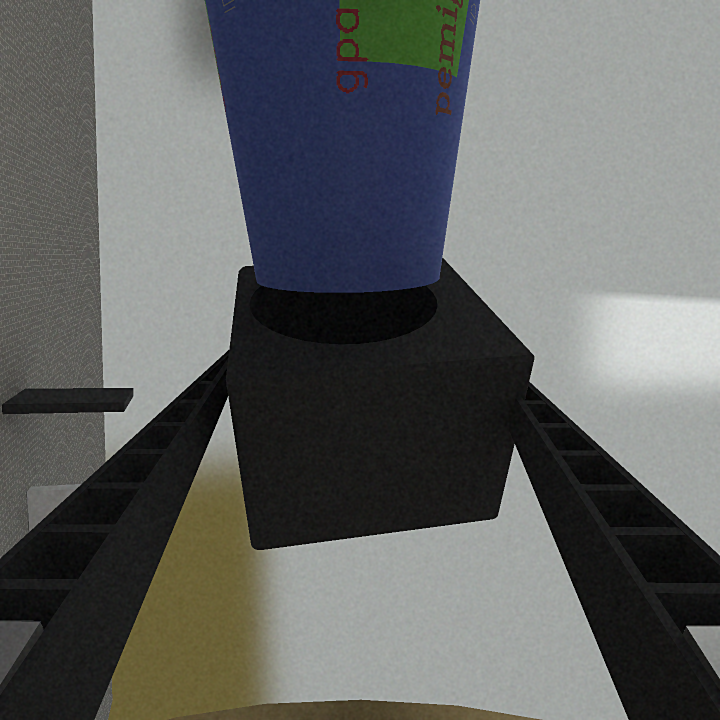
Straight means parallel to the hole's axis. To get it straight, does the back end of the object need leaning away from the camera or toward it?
Toward the camera

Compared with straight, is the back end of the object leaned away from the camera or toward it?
Away from the camera

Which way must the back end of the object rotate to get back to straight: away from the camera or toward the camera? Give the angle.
Toward the camera, 14°

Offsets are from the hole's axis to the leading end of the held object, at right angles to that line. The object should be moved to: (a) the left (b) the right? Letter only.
a

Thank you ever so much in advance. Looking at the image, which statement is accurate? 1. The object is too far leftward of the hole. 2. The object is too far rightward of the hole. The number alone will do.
2

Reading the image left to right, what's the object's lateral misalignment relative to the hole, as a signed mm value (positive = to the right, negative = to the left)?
+1 mm
